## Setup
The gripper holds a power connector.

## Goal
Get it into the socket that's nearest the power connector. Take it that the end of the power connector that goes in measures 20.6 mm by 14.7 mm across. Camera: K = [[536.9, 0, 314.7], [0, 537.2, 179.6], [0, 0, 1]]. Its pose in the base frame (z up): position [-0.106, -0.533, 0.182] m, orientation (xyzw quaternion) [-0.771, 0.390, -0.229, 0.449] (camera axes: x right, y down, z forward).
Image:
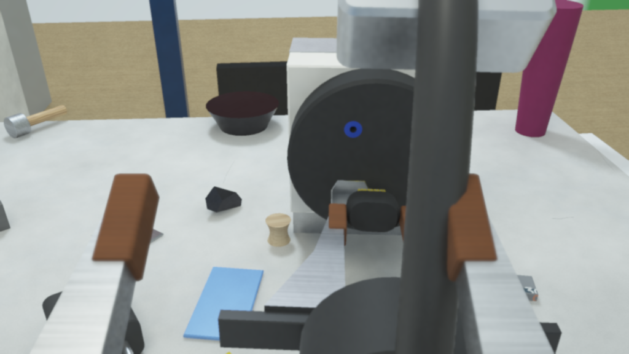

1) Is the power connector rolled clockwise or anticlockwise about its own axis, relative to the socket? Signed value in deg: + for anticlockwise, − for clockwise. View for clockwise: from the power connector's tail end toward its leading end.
-1

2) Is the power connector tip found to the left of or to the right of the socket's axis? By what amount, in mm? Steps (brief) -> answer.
Leading end at (370, 202), socket at (350, 192)
Gap along the axis ≈ 5.9 mm
Pushed straight in, it lands at (370, 196)
Its miss has a component of 19.5 px to the right
Scale that way ≈ 1.77 px/mm
Offset = 19.5 / 1.77 = 11.0 mm
Answer: 11.0 mm right

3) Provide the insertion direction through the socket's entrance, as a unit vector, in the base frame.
[0.83, 0.56, 0.00]

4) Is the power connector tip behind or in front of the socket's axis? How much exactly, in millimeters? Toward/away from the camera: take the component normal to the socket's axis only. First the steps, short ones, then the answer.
Leading end at (370, 202), socket at (350, 192)
Gap along the axis ≈ 5.9 mm
Pushed straight in, it lands at (370, 196)
Its miss has a component of 5.0 px away from the viewer
Scale that way ≈ 1.51 px/mm
Offset = 5.0 / 1.51 = 3.3 mm
Answer: 3.3 mm behind

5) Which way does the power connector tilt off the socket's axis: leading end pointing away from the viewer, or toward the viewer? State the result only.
away

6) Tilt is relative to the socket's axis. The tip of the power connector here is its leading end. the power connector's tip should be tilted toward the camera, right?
yes

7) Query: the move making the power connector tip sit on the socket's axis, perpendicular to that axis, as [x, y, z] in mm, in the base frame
[-6.3, 9.4, 2.1]
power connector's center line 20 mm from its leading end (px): (372, 210)
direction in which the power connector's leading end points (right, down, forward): [0.07, -0.17, 0.98]
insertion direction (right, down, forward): [0.04, -0.49, 0.87]
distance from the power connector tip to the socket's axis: 11.5 mm
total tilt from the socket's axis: 20°
